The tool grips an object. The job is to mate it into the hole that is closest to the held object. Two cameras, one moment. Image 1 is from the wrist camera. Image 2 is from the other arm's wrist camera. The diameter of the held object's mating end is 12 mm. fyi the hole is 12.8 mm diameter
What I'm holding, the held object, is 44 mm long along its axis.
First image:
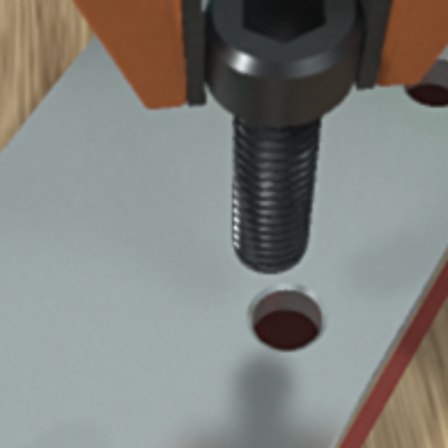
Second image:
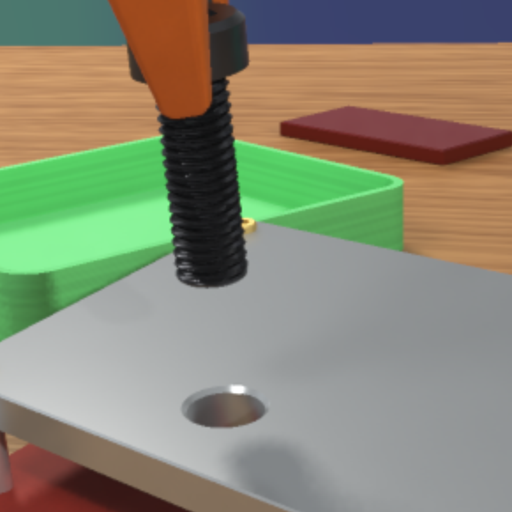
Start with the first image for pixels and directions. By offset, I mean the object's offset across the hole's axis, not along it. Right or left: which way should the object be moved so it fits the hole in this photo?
right
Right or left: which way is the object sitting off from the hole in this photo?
left
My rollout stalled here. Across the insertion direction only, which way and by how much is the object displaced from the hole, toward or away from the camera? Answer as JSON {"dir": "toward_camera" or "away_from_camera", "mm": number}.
{"dir": "toward_camera", "mm": 1}
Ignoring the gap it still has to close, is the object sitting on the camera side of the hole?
Yes
